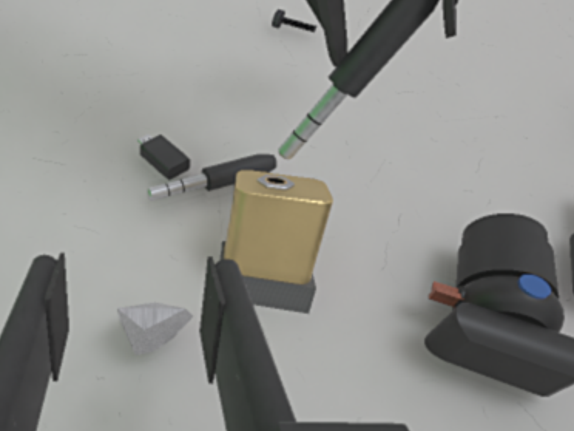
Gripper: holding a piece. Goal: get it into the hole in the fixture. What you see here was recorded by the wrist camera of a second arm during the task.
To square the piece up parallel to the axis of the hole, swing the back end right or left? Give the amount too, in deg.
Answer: left, 28 degrees
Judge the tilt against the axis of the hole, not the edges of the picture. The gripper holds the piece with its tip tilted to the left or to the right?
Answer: The tip is tilted to the left.
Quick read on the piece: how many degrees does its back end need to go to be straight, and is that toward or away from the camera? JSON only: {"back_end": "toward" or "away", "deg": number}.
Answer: {"back_end": "away", "deg": 6}
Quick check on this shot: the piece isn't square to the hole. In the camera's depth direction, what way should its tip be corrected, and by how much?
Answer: Toward the camera, 6°
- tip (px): (283,155)
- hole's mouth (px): (275,180)
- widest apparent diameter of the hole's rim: 19 px
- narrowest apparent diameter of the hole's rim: 6 px
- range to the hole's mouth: 17.5 cm
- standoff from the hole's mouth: 9 mm
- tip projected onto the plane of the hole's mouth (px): (278,178)
